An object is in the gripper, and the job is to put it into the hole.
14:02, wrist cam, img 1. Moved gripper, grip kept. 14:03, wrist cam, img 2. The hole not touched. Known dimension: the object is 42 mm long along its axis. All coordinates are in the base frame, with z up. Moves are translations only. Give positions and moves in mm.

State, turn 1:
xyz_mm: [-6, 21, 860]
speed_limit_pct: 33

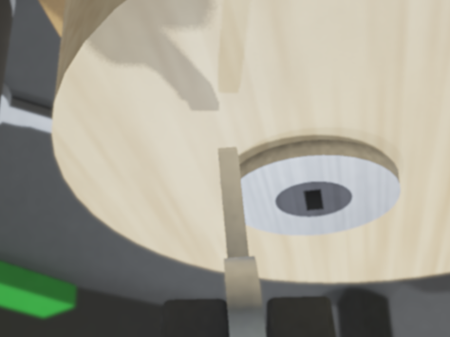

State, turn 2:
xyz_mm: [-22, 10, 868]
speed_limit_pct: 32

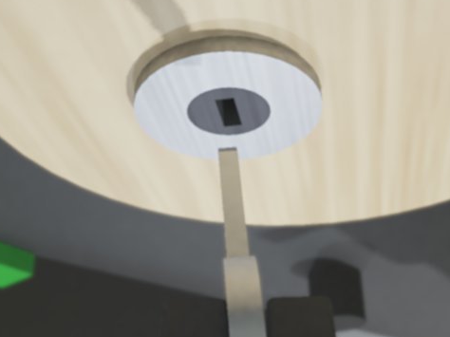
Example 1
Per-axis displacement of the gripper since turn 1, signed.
[-16, -11, 8]
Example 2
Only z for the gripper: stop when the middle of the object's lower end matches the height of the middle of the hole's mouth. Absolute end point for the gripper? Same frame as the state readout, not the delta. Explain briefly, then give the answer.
Now at [-22, 10, 868]
Move by [0, 0, -11]
x: -22 + 0 = -22
y: 10 + 0 = 10
z: 868 - 11 = 857
=> [-22, 10, 857]
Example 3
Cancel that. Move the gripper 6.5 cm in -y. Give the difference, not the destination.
[0, -65, 0]
